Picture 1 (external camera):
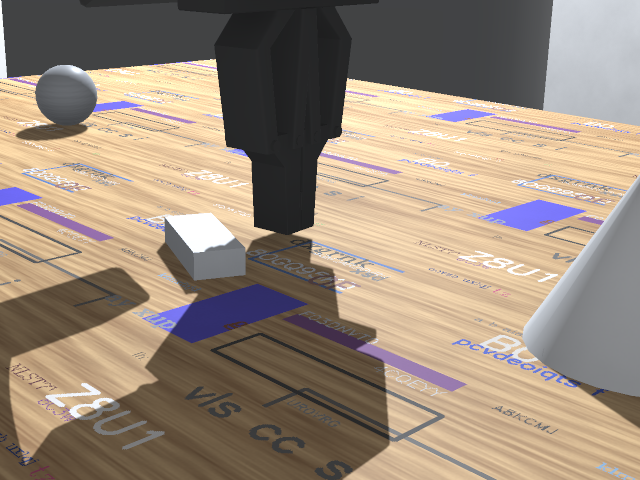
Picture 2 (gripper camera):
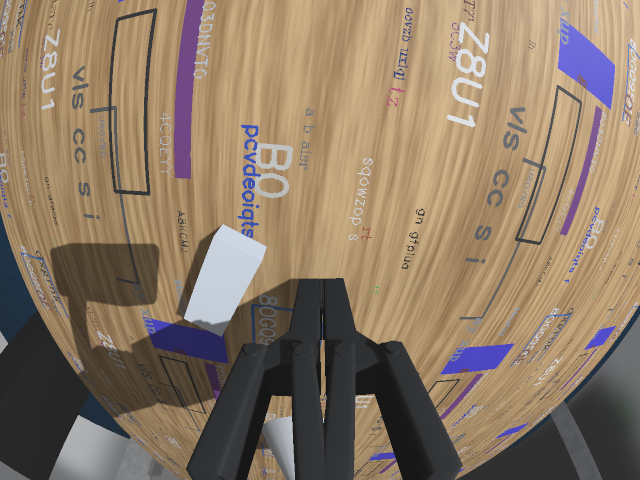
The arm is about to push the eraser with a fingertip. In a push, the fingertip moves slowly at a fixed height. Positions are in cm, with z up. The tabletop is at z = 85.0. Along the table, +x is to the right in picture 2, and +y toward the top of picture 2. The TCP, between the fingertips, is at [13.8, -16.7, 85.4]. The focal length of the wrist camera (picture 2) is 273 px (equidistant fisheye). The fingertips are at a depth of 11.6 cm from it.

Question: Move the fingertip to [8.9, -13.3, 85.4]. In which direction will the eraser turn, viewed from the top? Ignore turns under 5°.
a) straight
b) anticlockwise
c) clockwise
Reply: b

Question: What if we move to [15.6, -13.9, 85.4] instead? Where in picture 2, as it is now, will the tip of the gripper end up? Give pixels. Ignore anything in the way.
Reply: [370, 236]

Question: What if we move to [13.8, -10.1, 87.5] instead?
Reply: [323, 141]

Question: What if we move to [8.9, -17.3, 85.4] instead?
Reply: [215, 302]
